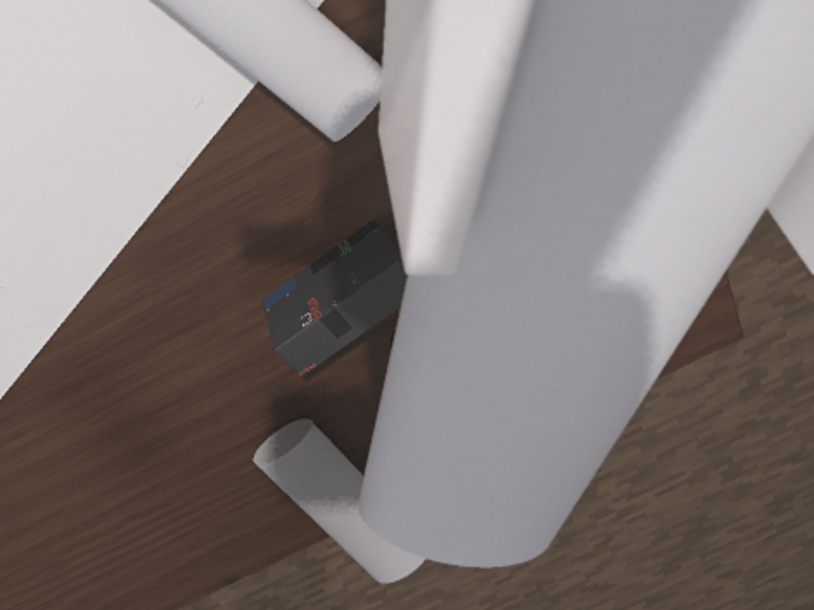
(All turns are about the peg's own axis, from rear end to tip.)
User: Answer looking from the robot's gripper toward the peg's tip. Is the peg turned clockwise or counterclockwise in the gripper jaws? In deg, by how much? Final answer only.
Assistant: Clockwise, 8.0°
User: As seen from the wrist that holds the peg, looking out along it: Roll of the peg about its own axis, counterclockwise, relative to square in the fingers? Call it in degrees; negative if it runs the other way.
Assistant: -8.0
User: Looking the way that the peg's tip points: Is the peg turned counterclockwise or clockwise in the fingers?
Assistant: Clockwise
